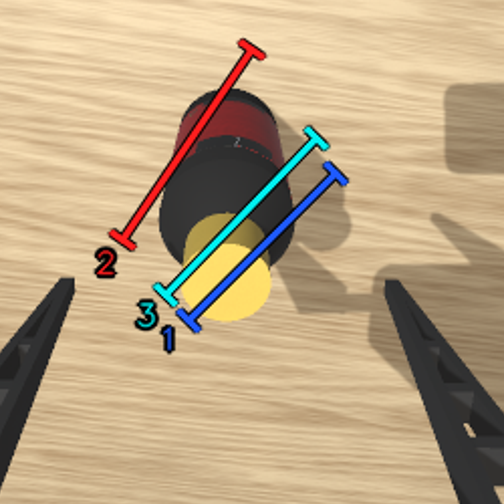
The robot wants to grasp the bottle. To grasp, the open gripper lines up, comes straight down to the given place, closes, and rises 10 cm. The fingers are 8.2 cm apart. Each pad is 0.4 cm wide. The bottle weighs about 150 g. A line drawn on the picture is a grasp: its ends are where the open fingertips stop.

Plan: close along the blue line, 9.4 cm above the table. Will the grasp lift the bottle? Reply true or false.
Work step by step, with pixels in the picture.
Open fingertips: (188, 320) and (335, 173)
Way in: clear.
The fingers overlap it by 3.7 cm from their tips.
They meet a corner or a slope.
That's too steep for friction to hold.
Answer: false
